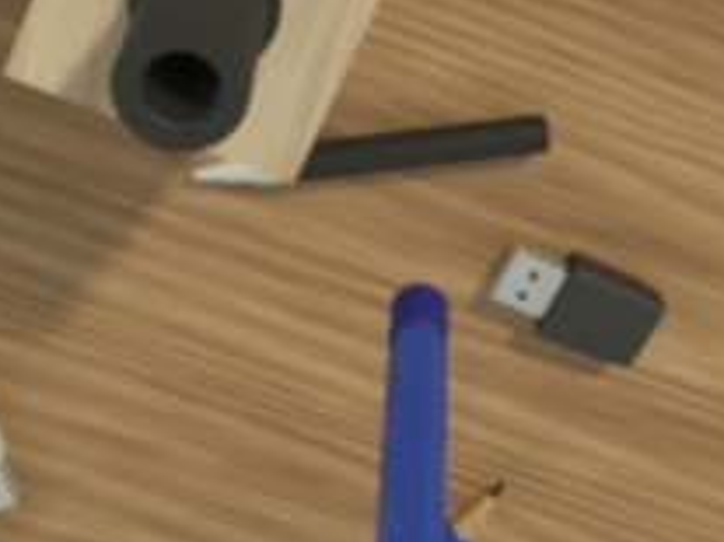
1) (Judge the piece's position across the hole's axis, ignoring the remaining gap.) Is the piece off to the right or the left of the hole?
It's off to the right.
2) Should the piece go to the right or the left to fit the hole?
It should go to the left.
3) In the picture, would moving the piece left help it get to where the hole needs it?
Yes
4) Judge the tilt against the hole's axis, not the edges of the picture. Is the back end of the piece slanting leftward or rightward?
It slants leftward.
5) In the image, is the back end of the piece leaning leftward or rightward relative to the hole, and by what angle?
Leftward, 2°
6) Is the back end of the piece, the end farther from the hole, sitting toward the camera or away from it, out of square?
Away from it
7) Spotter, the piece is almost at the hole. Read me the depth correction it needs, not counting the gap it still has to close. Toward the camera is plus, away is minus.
+25.7 mm
